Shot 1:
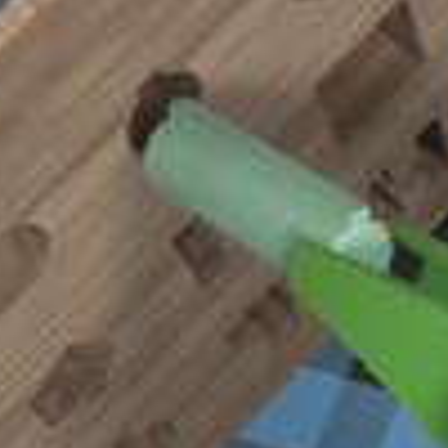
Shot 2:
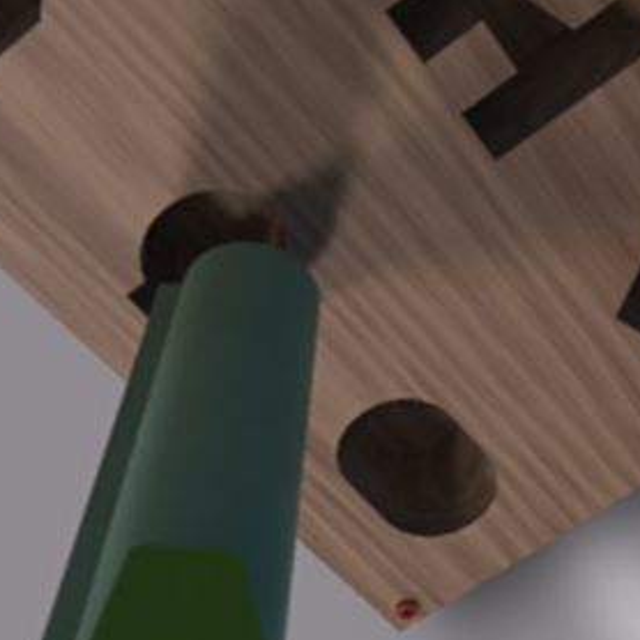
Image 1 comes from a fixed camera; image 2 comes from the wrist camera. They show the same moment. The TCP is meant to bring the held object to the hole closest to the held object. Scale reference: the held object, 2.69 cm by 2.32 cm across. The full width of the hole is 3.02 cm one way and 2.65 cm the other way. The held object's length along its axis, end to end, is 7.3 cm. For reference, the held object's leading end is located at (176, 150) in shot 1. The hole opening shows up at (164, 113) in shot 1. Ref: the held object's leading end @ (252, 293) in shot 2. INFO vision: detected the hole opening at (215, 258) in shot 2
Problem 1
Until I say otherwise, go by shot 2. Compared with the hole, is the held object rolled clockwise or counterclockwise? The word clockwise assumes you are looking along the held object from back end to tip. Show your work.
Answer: Across its tip, its midline runs from (181, 294) to (325, 293)
Matched to the hole, that would run from (197, 323) to (310, 261)
So it's rolled about 33° clockwise
So: clockwise

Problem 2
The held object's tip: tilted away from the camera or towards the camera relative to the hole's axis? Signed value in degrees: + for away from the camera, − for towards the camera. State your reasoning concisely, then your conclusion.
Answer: Tip at (252, 293)
30 mm back along its center line: (225, 426)
If it were straight, that would be at (269, 404)
The difference has a component of 21.0 px away from the camera
At about 5.7 px/mm, that's 21.0 / 5.7 = 3.7 mm
Its back end leans asin(3.7 / 30) = 7° that way, so its tip points towards the camera
So: -7

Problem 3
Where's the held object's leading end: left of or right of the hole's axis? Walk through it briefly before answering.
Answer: Tip at (252, 293), hole at (215, 258)
Gap along the axis ≈ 8.6 mm
Pushed straight in, it lands at (248, 268)
Its miss has a component of 31.7 px right
Scale that way ≈ 5.69 px/mm
Offset = 31.7 / 5.69 = 5.6 mm
So: right

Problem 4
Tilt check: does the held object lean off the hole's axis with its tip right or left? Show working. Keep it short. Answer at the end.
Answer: Tip at (252, 293)
30 mm back along its center line: (225, 426)
If it were straight, that would be at (269, 404)
The difference has a component of 45.7 px left
At about 7.1 px/mm, that's 45.7 / 7.1 = 6.4 mm
Its back end leans asin(6.4 / 30) = 12° that way, so its tip points right
So: right

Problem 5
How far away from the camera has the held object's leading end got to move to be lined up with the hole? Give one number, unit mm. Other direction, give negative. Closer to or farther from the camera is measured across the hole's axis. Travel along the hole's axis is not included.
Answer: -2.9

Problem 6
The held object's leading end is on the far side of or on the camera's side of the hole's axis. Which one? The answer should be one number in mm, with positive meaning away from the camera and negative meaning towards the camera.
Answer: 2.9

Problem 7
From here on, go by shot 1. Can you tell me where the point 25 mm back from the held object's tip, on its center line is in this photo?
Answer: (237, 188)

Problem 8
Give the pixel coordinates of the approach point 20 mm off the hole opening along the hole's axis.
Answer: (218, 153)

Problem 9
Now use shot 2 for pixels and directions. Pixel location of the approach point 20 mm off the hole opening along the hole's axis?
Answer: (220, 320)

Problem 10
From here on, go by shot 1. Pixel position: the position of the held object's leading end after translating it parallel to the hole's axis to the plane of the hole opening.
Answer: (153, 132)

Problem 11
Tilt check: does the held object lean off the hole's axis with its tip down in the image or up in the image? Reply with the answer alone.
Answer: down

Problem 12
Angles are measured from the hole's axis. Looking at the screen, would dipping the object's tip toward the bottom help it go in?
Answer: No

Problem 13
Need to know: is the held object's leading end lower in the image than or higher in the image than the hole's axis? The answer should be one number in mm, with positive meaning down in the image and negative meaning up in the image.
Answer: 6.0

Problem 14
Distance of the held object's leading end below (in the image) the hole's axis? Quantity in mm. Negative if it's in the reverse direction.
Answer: 6.0

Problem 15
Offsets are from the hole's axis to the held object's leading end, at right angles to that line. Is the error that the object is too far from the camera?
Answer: Yes
